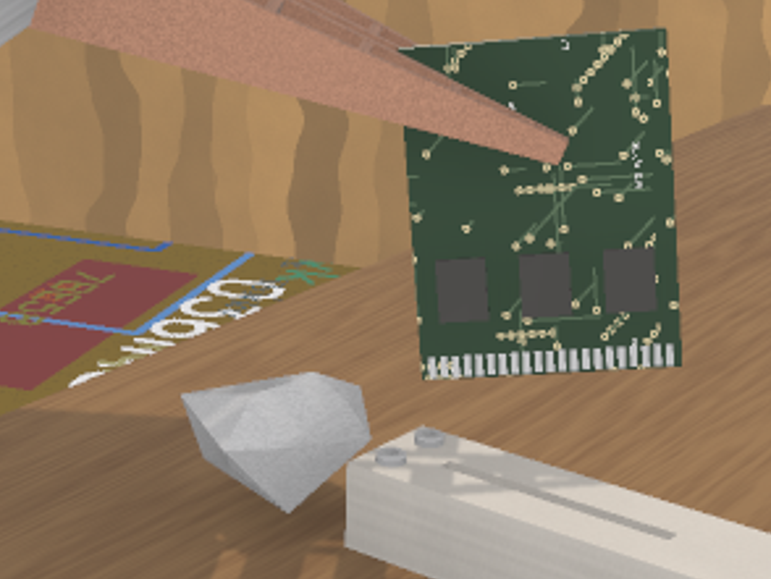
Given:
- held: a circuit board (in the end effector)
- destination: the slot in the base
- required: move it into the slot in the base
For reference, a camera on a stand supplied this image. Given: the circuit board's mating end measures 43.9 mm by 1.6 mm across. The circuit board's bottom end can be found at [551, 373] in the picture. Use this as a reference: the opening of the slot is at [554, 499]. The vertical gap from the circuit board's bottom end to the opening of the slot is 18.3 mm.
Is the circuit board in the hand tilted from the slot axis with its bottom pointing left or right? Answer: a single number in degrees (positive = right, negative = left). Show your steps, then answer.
Bottom at [551, 373]
50 mm back along its center line: [533, 76]
If it were straight, that would be at [568, 82]
The difference has a component of 36.3 px left
At about 6.17 px/mm, that's 36.3 / 6.17 = 5.9 mm
Its top leans asin(5.9 / 50) = 7° that way, so its bottom points right
Final answer: 7
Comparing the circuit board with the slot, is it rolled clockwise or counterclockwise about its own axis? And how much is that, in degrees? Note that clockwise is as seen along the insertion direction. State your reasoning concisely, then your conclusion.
Across its bottom, its midline runs from [424, 379] to [680, 366]
Matched to the slot, that would run from [447, 365] to [663, 381]
So it's rolled about 32° counterclockwise
Final answer: counterclockwise, 32 degrees
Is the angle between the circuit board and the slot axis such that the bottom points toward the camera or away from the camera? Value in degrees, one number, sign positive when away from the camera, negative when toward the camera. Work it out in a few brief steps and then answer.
If it were straight, the circuit board would be seen about 69° from end-on
It's seen about 78° from end-on
Its top leans 78 - 69 = 9° away from the camera, so its bottom points toward the camera
Final answer: -9
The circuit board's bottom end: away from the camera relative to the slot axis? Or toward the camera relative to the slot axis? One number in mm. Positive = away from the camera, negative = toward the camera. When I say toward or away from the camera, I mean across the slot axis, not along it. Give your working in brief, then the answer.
Bottom at [551, 373], slot at [554, 499]
Gap along the axis ≈ 18.3 mm
Pushed straight in, it lands at [545, 471]
Its miss has a component of 26.7 px away from the camera
Scale that way ≈ 2.37 px/mm
Offset = 26.7 / 2.37 = 11.3 mm
Final answer: 11.3
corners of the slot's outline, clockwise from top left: [439, 466], [449, 461], [678, 534], [668, 540]
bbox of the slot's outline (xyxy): [439, 461, 678, 540]
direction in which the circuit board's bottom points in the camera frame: [0.08, 0.98, 0.20]
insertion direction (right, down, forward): [-0.02, 0.93, 0.36]
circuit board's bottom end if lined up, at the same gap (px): [560, 397]
